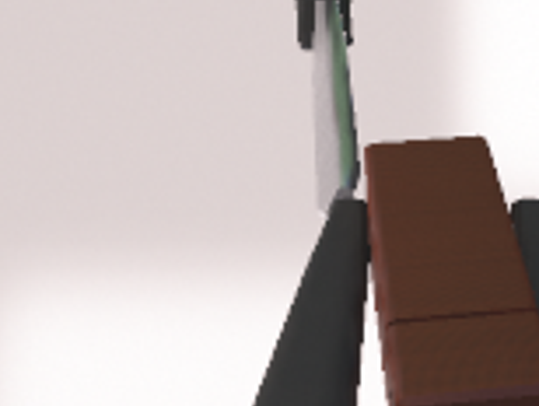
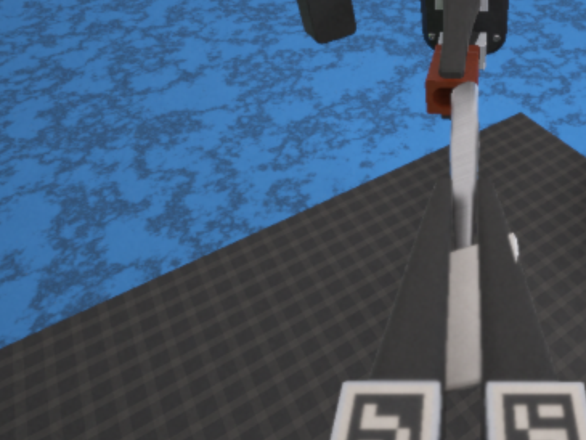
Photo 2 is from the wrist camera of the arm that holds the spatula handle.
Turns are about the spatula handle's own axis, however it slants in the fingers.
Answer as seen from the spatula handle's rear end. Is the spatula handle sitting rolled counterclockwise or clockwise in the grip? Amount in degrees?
Counterclockwise, 24 deg
